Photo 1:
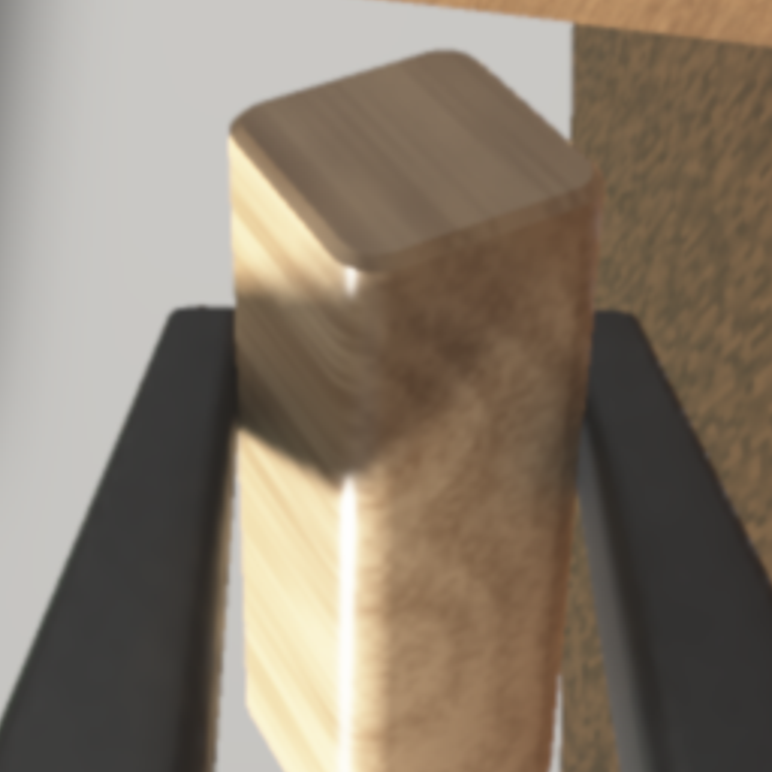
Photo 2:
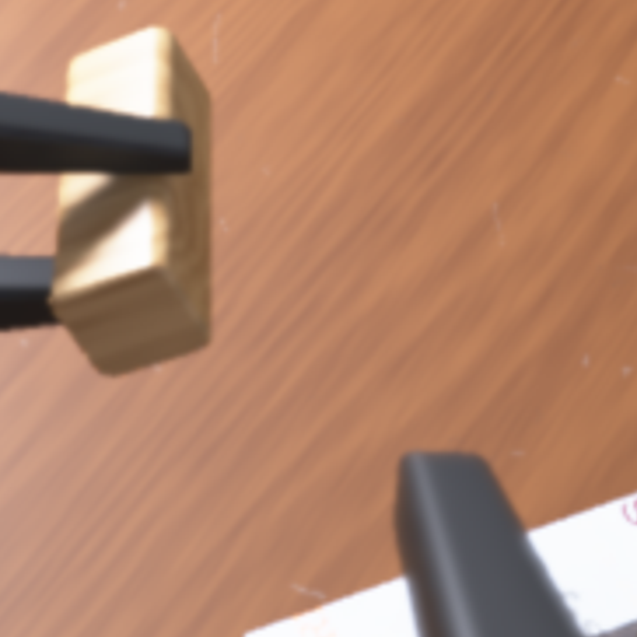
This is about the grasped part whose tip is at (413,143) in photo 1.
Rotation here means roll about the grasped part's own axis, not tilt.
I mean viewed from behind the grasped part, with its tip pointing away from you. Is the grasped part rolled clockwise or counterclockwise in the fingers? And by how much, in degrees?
clockwise, 29°
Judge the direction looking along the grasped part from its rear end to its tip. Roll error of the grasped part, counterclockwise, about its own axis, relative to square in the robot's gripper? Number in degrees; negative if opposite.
-29
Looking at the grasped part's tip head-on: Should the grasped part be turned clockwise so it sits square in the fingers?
yes
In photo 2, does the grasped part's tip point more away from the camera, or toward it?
toward
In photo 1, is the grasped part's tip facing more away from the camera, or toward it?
toward
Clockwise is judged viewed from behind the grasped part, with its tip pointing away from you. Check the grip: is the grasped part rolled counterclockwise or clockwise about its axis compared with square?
clockwise
